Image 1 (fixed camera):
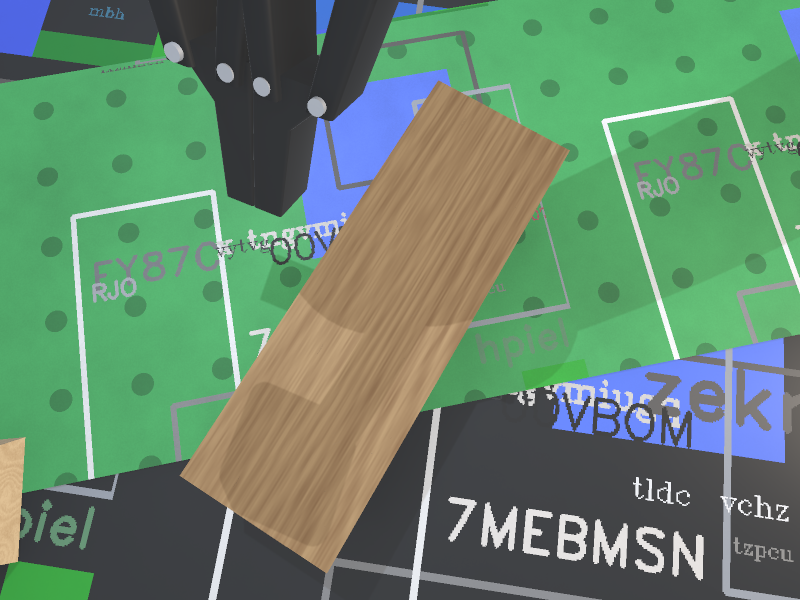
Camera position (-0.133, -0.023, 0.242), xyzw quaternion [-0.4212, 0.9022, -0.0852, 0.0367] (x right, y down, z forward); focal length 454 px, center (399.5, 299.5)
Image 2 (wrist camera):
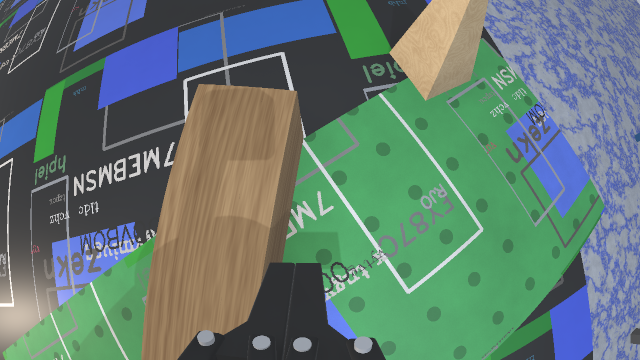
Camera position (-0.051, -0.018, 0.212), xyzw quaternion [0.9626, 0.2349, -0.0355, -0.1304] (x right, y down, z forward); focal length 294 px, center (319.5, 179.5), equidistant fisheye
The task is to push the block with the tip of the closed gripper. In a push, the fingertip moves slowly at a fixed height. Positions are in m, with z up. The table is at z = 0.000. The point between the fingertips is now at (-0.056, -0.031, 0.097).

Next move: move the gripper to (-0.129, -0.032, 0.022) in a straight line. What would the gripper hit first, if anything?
The block
